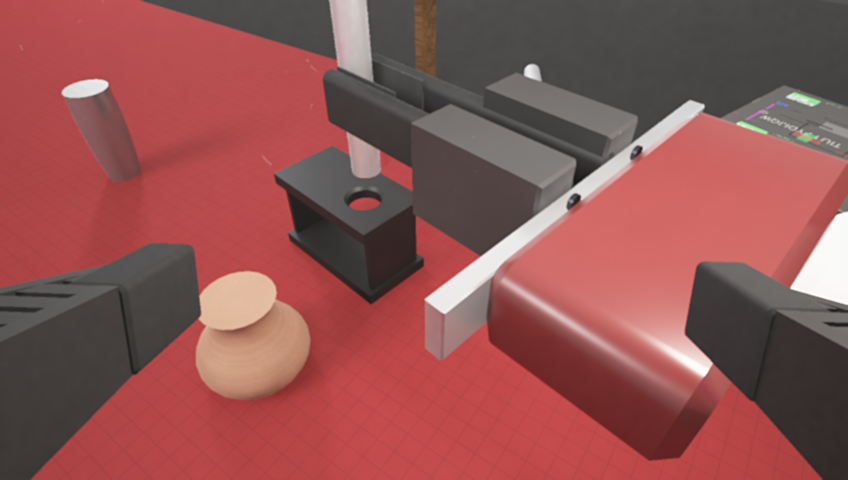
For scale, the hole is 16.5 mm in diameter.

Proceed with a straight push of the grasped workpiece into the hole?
No. Move the grasped workpiece 2.4 mm to the left and 1.6 mm nearer to the camera. Then slide it straight in.
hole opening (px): (364, 197)
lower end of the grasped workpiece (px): (366, 173)
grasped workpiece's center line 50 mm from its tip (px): (355, 69)
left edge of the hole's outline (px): (346, 199)
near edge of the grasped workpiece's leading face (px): (367, 179)
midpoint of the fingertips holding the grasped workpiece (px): (353, 88)
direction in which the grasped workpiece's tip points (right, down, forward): [0.02, 0.74, 0.67]
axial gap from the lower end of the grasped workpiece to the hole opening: 12.8 mm
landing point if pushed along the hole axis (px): (368, 195)
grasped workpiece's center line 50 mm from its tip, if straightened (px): (357, 68)
